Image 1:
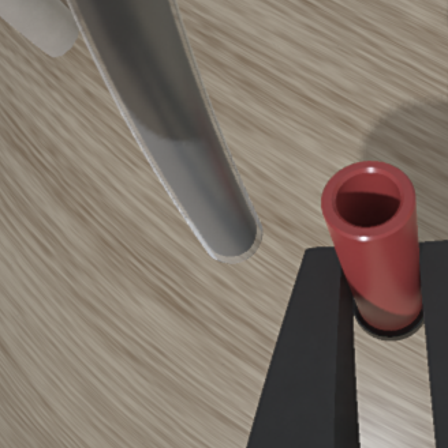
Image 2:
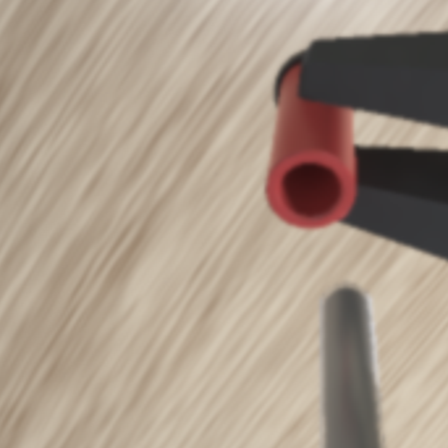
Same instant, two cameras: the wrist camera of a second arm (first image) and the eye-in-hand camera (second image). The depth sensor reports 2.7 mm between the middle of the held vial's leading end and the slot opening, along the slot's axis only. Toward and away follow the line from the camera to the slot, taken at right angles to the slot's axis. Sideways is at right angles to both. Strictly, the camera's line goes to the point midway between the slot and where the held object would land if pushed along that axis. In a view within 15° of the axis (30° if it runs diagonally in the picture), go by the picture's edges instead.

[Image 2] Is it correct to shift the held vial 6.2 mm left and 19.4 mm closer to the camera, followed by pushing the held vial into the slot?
No. Tilt the held vial's back end 3 deg farther from the camera, pivoting on its leading end. Then make that move, and guide it straight in.
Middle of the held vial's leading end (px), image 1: (234, 237)
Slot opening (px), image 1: (367, 197)
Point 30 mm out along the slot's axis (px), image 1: (338, 37)
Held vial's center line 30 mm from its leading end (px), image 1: (156, 84)
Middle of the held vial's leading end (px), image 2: (345, 302)
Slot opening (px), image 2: (309, 191)
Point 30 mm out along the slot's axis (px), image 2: (303, 295)
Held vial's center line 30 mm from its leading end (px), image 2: (350, 411)
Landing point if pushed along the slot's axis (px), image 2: (345, 293)
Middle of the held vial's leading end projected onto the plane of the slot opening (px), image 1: (240, 246)
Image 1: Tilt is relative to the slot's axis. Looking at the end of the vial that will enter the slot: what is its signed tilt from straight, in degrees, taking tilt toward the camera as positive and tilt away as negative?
-2°
